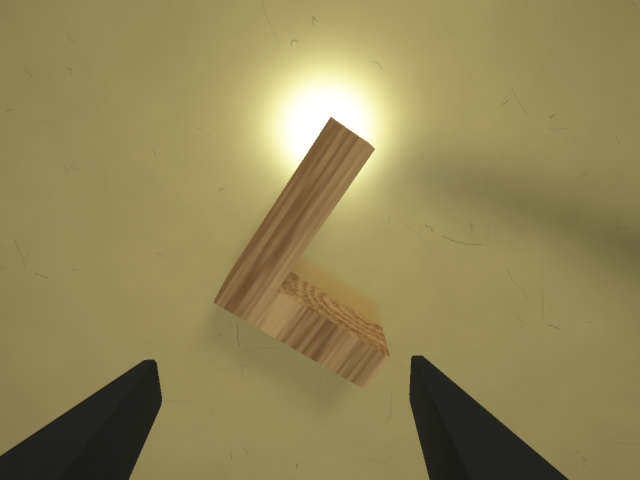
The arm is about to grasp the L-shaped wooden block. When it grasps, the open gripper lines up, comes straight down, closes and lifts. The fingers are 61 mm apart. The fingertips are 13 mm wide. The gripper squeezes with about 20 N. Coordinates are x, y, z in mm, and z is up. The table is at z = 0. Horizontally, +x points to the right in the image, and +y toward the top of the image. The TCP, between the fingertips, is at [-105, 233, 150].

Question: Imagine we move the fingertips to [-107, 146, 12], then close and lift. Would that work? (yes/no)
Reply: no
